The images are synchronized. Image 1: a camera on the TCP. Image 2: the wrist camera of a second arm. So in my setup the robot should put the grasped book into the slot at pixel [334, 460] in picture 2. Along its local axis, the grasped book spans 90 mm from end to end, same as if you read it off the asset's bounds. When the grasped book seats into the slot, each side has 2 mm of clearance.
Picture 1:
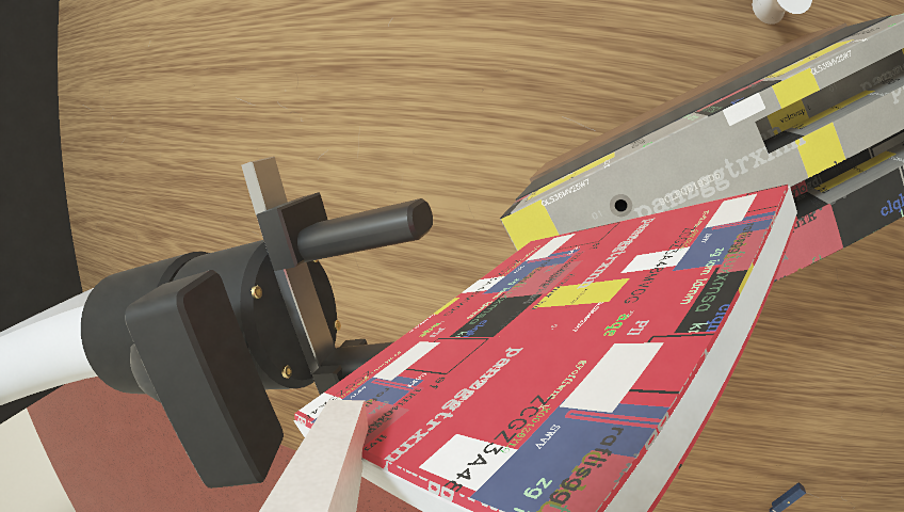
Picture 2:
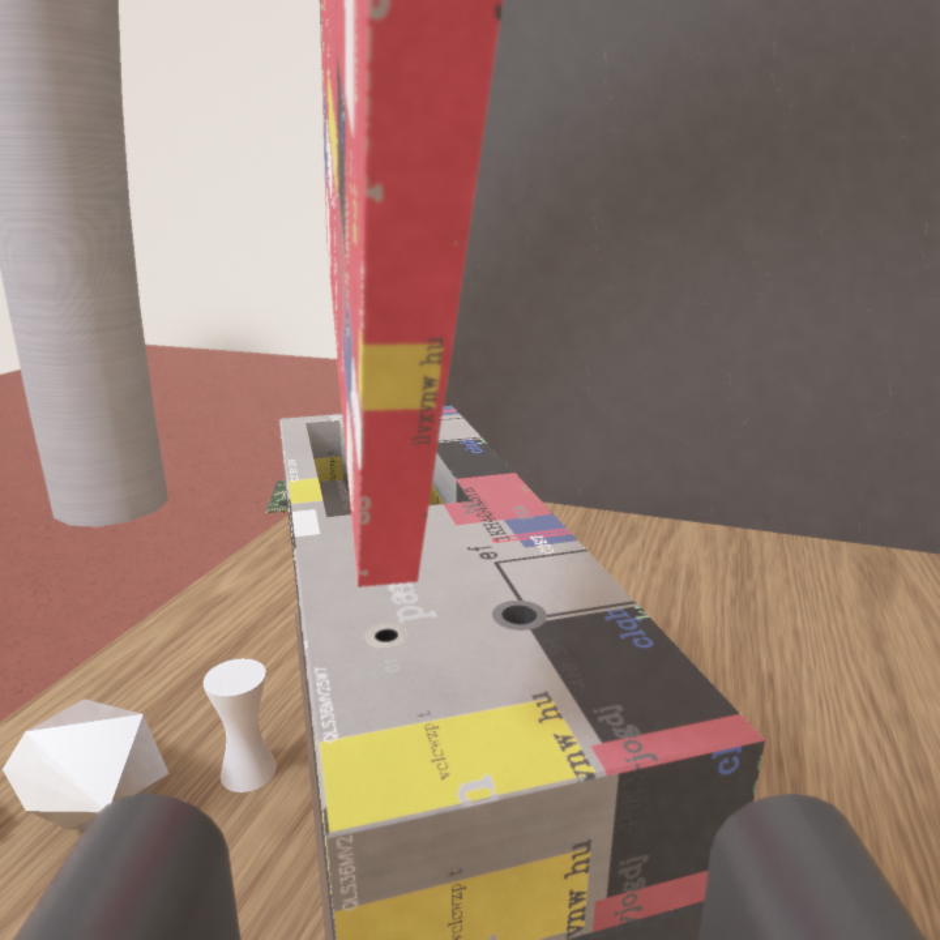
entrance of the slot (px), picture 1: [855, 91]
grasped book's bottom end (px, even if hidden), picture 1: [646, 229]
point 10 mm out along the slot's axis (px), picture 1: [868, 91]
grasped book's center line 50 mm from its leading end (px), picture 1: [536, 339]
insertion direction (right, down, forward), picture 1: [0.32, -0.30, 0.90]
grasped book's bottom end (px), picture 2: [363, 383]
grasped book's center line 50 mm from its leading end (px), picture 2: [369, 80]
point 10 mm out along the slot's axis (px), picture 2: [331, 429]
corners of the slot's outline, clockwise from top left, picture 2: [305, 423], [339, 420], [373, 512], [326, 517]
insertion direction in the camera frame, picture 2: [0.00, 0.93, 0.37]
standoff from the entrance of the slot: 46.9 mm
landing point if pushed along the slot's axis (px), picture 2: [376, 615]
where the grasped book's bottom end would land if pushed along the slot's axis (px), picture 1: [638, 195]

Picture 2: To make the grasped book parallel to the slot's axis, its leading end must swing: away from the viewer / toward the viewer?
toward

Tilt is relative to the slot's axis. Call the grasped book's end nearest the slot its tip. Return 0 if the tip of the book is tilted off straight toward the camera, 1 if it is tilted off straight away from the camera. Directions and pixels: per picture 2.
1

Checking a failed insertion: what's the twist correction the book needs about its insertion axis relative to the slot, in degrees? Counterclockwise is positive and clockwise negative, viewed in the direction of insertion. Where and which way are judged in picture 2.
4°

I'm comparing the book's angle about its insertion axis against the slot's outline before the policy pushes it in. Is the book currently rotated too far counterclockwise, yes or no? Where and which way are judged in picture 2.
No.

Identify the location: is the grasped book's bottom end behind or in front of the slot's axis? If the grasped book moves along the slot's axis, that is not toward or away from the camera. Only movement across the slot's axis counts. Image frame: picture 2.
in front

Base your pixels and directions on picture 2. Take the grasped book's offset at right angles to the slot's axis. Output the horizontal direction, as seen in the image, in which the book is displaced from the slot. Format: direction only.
right

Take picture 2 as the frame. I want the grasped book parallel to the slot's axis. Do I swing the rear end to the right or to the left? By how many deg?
left, 2 degrees

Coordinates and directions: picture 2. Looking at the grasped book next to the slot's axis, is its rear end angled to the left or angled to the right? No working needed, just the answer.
right
